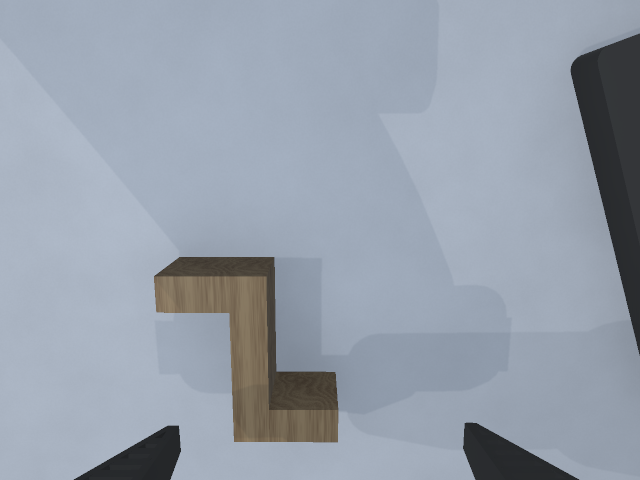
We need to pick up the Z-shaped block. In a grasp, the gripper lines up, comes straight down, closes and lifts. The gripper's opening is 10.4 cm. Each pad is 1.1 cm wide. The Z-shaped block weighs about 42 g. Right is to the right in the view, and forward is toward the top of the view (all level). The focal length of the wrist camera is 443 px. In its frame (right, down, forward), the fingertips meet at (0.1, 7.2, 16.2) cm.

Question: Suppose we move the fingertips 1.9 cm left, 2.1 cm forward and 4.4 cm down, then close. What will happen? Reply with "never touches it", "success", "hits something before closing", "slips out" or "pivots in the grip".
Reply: success

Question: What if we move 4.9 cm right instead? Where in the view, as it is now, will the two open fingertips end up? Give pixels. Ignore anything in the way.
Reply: (312, 438) and (596, 435)

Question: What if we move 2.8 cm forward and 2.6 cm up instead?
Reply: (147, 408) and (497, 405)

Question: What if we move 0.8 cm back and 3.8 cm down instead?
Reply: (206, 401) and (436, 399)

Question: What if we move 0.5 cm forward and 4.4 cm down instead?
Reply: (208, 367) and (434, 365)
